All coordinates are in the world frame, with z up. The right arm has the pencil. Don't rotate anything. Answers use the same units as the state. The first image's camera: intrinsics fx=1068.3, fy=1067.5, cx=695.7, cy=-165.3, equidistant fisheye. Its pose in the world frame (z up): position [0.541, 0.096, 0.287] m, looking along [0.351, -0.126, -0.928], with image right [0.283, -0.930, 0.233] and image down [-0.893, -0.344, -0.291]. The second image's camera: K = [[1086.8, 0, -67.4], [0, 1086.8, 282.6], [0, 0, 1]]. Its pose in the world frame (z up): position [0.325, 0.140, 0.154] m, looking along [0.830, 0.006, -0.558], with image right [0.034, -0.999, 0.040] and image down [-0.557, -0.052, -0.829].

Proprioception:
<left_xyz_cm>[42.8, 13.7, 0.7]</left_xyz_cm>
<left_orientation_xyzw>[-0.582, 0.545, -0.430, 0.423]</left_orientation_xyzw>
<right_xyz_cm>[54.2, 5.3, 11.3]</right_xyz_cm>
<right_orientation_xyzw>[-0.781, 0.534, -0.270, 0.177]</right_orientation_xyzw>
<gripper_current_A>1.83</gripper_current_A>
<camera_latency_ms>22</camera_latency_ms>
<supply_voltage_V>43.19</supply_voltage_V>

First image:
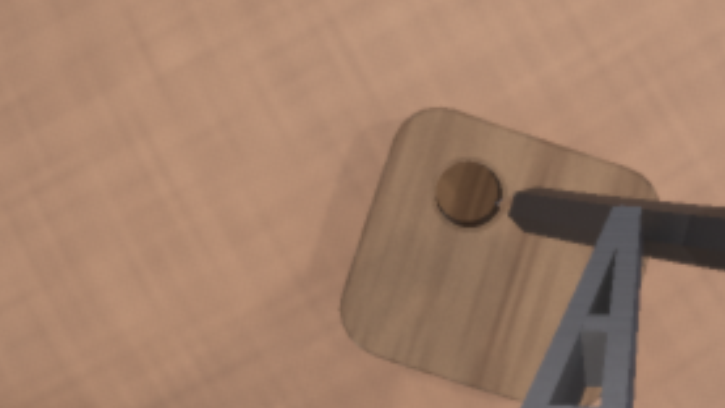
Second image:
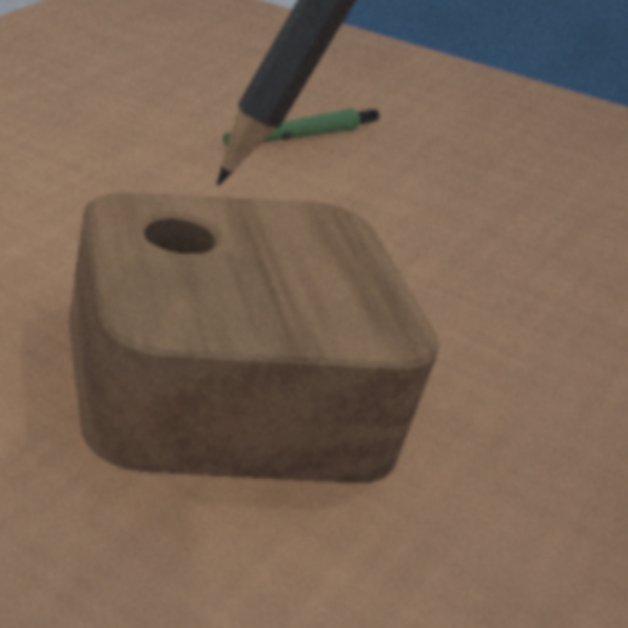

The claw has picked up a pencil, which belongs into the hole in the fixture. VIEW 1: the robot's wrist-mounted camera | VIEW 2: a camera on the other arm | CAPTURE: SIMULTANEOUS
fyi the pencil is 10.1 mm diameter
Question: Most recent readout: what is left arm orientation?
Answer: [-0.582, 0.545, -0.430, 0.423]
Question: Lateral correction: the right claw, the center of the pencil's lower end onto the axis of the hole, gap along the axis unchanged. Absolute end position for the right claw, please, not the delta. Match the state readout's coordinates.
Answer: [54.2, 5.9, 11.3]
